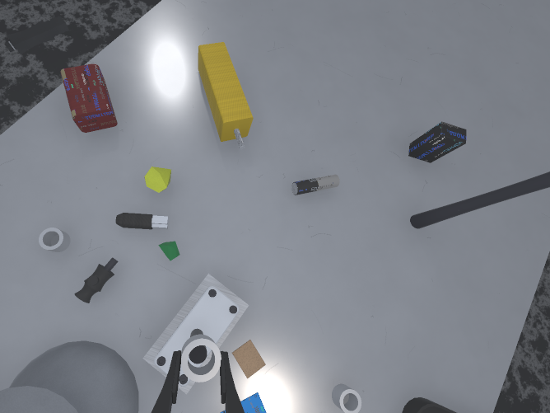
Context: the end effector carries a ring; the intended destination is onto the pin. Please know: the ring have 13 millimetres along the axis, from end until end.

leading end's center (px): (199, 353)
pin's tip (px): (197, 353)
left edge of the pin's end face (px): (188, 354)
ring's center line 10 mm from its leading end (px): (200, 358)
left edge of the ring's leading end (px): (181, 354)
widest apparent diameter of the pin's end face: 20 px
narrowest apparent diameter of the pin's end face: 18 px
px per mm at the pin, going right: 1.8

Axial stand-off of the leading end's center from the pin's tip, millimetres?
Unclear from nearly end-on: roughly 0 to 6 mm. A side view would help.
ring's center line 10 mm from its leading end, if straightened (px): (199, 358)
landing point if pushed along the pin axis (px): (199, 353)
